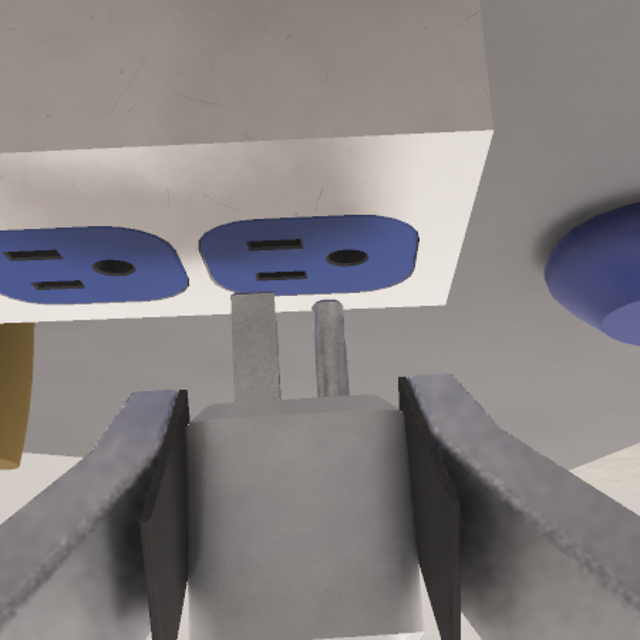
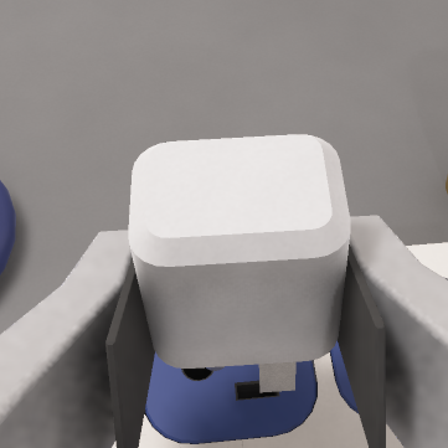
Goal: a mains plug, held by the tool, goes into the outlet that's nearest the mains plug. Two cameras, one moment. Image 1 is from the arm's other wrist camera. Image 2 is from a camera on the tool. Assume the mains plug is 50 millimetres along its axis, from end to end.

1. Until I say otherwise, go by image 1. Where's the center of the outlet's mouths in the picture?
[310, 259]
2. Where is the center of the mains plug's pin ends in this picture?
[288, 305]
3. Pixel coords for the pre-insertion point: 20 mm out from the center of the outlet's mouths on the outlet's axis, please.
[313, 380]
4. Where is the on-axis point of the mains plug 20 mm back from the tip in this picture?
[296, 435]
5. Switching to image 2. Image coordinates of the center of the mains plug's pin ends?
[247, 358]
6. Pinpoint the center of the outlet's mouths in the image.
[227, 361]
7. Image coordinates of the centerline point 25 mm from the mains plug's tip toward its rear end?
[243, 284]
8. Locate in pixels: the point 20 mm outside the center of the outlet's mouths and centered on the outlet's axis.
[226, 309]
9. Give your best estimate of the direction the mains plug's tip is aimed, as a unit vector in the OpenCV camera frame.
[0.02, 0.67, 0.74]
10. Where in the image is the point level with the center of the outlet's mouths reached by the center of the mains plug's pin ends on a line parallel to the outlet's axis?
[246, 380]
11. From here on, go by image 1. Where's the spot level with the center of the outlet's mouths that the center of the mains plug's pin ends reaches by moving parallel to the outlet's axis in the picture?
[287, 249]
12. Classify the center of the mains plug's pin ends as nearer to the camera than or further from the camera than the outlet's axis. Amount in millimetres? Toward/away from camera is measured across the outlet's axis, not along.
nearer, 4 mm
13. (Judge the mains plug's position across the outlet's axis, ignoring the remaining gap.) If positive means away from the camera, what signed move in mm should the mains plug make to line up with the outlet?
+4 mm
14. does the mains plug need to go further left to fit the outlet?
no
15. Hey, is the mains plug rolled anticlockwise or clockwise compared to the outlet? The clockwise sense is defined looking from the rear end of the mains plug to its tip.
clockwise
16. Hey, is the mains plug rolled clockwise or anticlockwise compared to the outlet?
clockwise
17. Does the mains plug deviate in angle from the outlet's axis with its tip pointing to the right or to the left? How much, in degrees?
left, 2°
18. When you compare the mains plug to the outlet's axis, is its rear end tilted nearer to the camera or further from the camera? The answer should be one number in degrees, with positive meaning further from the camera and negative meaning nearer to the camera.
1
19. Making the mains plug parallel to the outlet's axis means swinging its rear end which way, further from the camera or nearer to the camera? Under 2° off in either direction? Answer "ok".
ok
